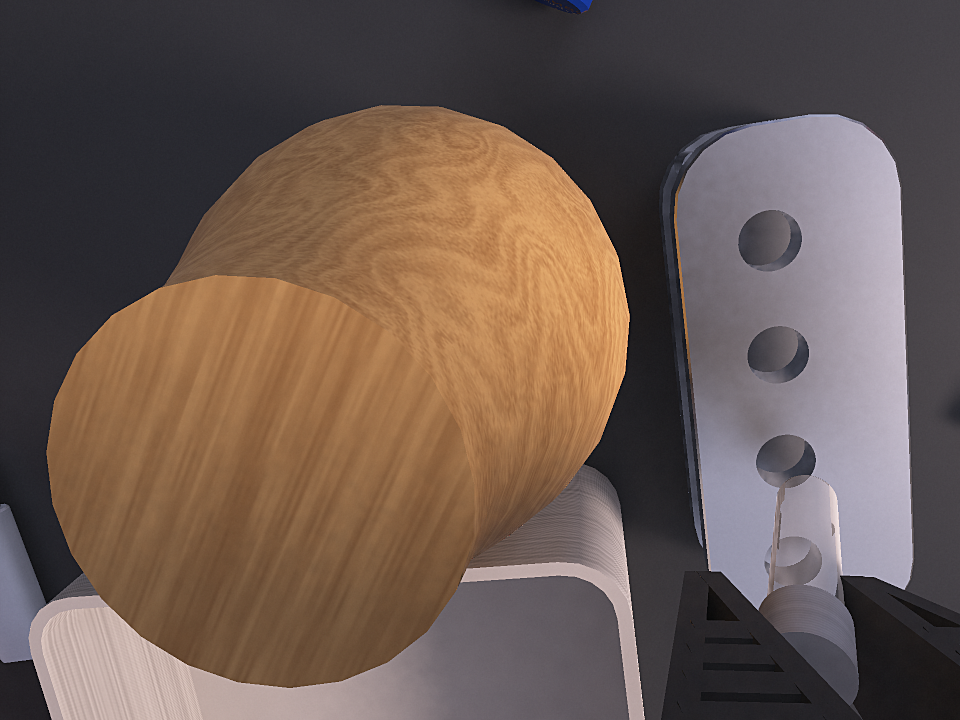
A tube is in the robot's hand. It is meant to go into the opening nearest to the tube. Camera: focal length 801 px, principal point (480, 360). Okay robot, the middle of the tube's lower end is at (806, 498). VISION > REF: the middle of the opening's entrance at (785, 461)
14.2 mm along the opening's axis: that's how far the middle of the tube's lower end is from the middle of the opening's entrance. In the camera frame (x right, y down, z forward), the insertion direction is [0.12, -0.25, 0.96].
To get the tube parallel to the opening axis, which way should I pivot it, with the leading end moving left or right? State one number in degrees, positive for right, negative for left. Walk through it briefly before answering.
Leading end at (806, 498)
30 mm back along its center line: (805, 595)
If it were straight, that would be at (871, 599)
The difference has a component of 63.4 px left
At about 8.3 px/mm, that's 63.4 / 8.3 = 7.6 mm
Its back end leans asin(7.6 / 30) = 15° that way, so its leading end points right
Answer: -15

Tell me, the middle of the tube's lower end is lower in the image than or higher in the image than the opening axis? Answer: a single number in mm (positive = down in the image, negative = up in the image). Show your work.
Leading end at (806, 498), opening at (785, 461)
Gap along the axis ≈ 14.2 mm
Pushed straight in, it lands at (785, 465)
Its miss has a component of 3.5 px down in the image
Scale that way ≈ 5.28 px/mm
Offset = 3.5 / 5.28 = 0.7 mm
Answer: +0.7

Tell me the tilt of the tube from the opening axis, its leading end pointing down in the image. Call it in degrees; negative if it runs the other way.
-1
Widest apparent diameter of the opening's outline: 60 px
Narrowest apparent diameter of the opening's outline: 53 px
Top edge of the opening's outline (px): (788, 434)
